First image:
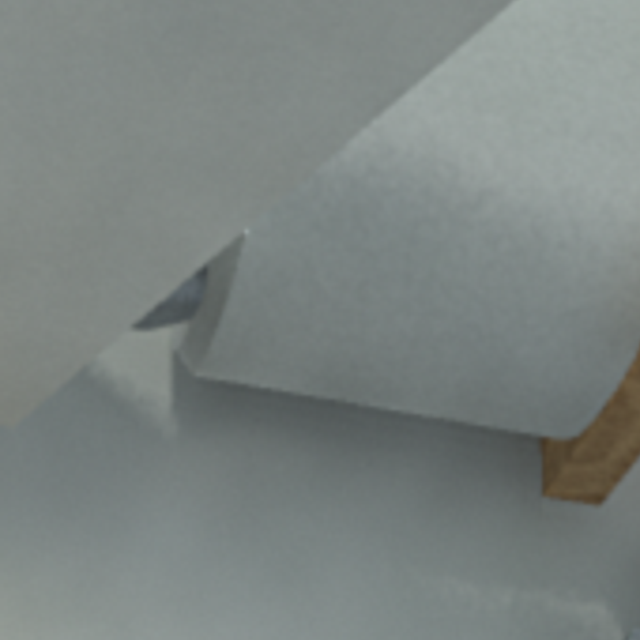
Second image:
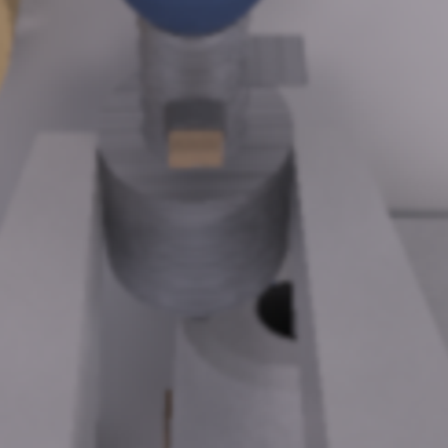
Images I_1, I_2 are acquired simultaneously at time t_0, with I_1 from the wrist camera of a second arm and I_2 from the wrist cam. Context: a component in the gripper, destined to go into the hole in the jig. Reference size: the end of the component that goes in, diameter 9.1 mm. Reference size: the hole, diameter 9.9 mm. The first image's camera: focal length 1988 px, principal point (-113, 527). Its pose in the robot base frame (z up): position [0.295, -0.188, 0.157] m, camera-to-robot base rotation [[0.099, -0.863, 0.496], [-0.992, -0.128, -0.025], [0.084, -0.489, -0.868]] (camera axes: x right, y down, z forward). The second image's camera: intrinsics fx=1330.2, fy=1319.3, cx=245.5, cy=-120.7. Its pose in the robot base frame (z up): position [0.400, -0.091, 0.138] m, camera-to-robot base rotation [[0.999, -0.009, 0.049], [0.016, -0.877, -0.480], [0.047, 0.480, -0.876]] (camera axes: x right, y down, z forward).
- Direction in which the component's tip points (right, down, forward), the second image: [-0.01, 0.80, 0.60]
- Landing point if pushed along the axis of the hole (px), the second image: (197, 305)
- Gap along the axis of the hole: 1 mm

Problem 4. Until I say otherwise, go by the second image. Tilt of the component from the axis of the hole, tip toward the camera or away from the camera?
Away

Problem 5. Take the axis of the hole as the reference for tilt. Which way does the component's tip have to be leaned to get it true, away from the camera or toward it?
Toward
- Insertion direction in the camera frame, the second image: [-0.07, 0.88, 0.48]
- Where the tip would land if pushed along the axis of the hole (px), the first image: (202, 290)
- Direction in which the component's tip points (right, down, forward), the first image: [0.97, 0.19, 0.15]
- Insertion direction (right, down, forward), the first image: [0.99, 0.17, 0.00]
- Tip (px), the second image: (197, 301)
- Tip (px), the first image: (196, 289)
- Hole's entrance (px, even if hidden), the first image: (213, 180)
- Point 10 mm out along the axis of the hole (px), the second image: (301, 250)

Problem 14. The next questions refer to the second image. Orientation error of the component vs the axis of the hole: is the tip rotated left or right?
Right

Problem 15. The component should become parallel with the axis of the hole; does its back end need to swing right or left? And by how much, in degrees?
Right, 2 degrees
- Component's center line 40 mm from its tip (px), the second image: (194, 72)
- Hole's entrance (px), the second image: (294, 309)
